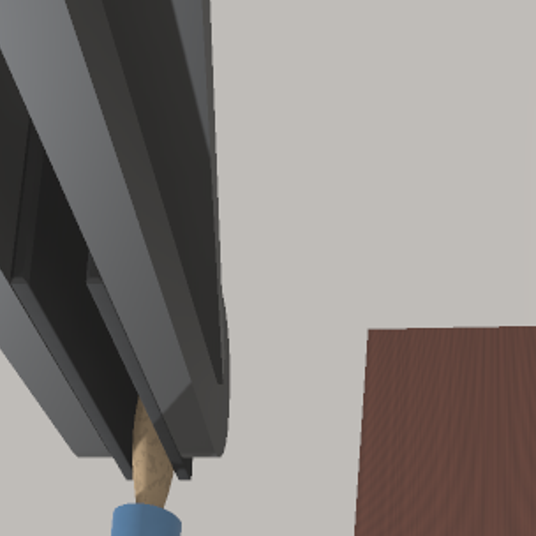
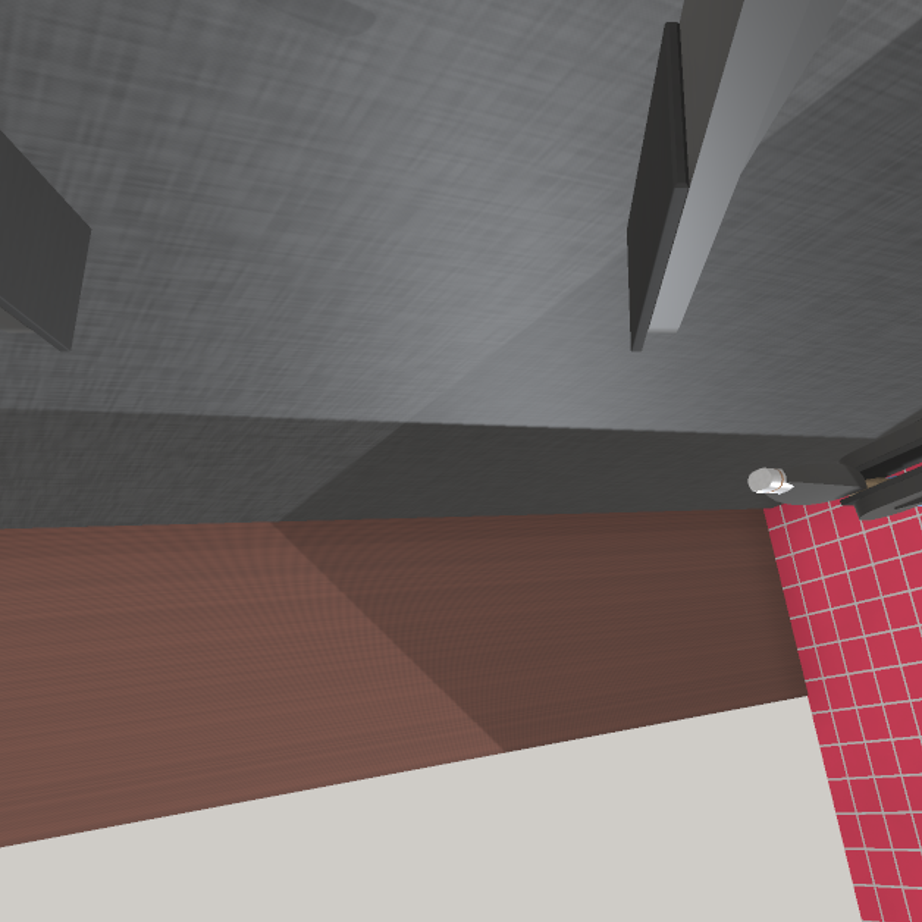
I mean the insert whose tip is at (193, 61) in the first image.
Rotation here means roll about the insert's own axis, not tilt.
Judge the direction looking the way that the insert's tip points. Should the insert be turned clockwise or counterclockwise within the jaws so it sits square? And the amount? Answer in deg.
1.3 deg clockwise

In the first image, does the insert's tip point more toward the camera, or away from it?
Away

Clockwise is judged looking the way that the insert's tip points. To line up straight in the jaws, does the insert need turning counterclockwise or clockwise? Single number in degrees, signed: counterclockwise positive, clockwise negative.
-1.3

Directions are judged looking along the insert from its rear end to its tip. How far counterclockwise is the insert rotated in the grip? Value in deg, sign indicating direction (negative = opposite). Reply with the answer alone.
1.3
